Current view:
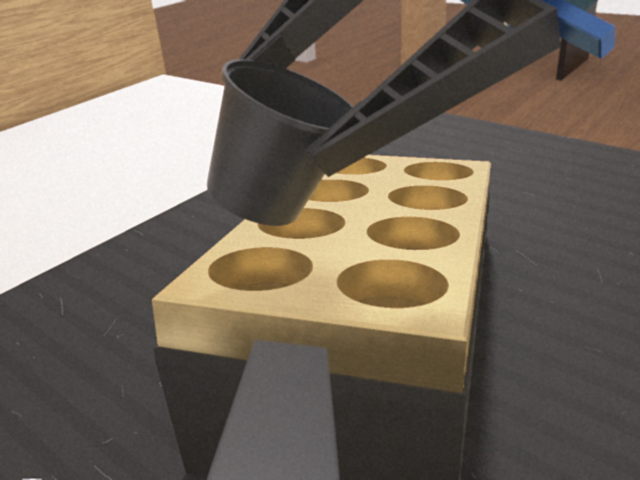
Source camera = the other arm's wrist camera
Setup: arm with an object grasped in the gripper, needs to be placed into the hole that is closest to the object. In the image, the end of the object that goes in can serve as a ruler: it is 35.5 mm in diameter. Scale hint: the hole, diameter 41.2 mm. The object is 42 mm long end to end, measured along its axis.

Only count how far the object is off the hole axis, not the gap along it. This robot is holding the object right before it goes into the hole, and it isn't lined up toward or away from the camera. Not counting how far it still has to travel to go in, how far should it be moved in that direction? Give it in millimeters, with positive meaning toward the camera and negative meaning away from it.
-5.9 mm
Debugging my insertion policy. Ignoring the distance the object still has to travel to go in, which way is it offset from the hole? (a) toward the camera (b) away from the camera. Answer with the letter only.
a
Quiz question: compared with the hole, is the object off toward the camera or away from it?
Toward it
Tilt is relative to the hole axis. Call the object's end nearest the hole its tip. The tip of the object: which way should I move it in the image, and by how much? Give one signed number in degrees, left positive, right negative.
-22°
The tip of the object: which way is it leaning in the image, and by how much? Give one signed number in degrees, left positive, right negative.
22°
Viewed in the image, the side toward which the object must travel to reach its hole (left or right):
Right
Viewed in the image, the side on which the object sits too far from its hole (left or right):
Left
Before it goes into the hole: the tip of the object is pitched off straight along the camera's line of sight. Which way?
Away from the lens
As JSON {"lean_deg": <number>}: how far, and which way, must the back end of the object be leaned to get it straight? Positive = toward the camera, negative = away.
{"lean_deg": -12}
